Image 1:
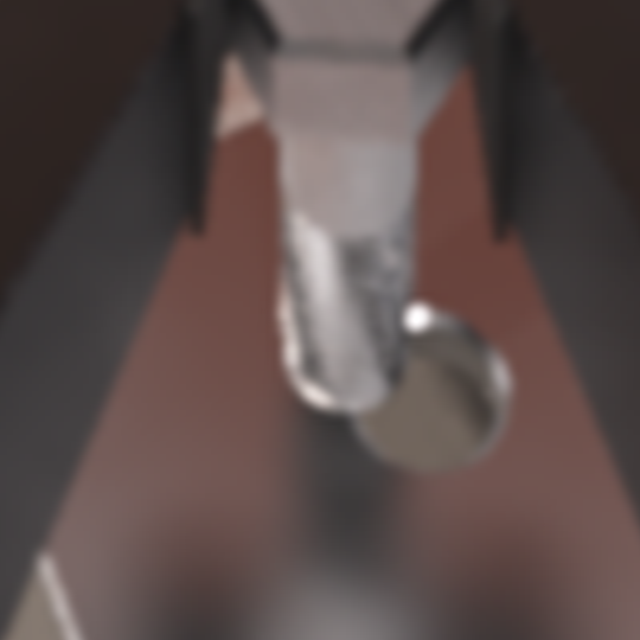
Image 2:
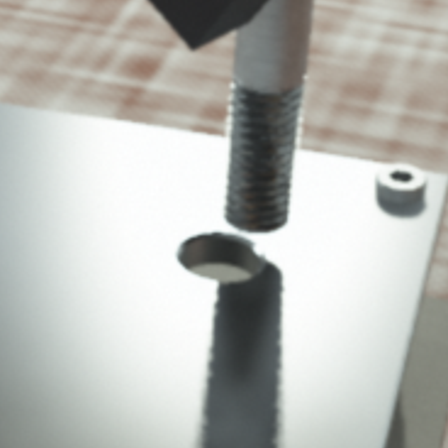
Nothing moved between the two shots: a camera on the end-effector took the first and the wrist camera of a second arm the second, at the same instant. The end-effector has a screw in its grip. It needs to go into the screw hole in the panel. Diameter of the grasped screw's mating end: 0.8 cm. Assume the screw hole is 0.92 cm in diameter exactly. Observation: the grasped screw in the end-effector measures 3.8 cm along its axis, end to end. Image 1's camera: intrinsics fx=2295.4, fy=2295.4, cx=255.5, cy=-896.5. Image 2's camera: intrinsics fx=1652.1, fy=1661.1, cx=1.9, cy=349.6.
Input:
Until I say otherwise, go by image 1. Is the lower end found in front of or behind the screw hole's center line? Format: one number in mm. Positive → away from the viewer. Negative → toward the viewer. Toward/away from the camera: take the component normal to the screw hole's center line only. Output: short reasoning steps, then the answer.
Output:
Image 1: lower end at [348, 351], screw hole at [427, 390]
Image 2: lower end at [255, 217], screw hole at [220, 255]
Let g be the gap along the axis, d the offset away from image 1's camera, and s the offset to the right in image 1
s ≈ -5.0 mm
In image 1 it looks 1.8 mm out along the axis: 0.49 g + 0.87 d + 0.03 s = 1.8
In image 2 it looks 4.5 mm out along the axis: 0.83 g - 0.35 d - 0.43 s = 4.5
Solving: g = 3.1 mm, d = 0.5 mm
=> 0.5

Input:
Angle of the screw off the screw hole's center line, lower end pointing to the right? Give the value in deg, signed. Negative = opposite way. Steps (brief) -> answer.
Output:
Lower end at [348, 351]
30 mm back along its center line: [348, 46]
If it were straight, that would be at [348, 46]
The difference has a component of 0.0 px to the right
At about 17.82 px/mm, that's 0.0 / 17.82 = 0.0 mm
Its rear end leans asin(0.0 / 30) = 0° that way
=> 0
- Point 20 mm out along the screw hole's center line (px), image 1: [433, 198]
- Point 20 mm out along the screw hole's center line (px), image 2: [233, 96]
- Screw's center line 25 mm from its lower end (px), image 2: [275, 12]
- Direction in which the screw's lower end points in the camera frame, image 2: [0.01, 0.80, 0.61]
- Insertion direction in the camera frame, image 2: [0.01, 0.80, 0.61]
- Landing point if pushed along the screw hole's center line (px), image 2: [253, 240]
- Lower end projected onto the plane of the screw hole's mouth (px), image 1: [348, 378]
